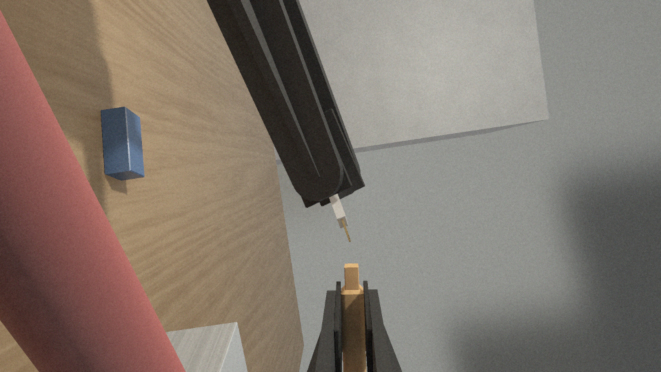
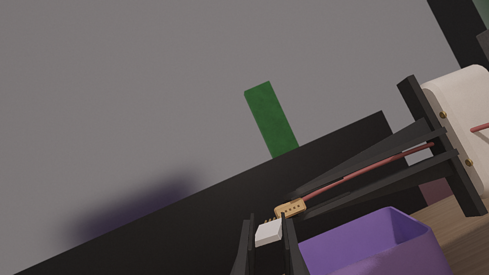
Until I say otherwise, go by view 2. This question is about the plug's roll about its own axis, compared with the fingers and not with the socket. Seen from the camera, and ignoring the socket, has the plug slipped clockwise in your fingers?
No

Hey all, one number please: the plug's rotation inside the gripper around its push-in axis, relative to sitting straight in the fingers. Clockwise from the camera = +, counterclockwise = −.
-23°

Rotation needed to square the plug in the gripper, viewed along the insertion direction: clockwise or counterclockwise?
Clockwise

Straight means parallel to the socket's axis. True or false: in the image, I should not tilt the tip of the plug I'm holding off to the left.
False

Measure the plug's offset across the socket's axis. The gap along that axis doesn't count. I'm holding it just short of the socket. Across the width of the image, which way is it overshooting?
To the left.

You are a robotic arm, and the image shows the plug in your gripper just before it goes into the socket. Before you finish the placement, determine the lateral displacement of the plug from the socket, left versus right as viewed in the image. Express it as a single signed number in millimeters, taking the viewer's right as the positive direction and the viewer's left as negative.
-8 mm

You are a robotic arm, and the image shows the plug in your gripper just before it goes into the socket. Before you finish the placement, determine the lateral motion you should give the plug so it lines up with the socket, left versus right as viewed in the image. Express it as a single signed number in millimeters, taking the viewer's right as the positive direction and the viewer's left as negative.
+8 mm

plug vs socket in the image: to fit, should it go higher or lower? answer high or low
high

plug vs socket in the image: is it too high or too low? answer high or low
low

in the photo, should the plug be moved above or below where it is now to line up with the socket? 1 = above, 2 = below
1

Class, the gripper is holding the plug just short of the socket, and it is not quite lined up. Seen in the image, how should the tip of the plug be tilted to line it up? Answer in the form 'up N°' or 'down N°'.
down 23°
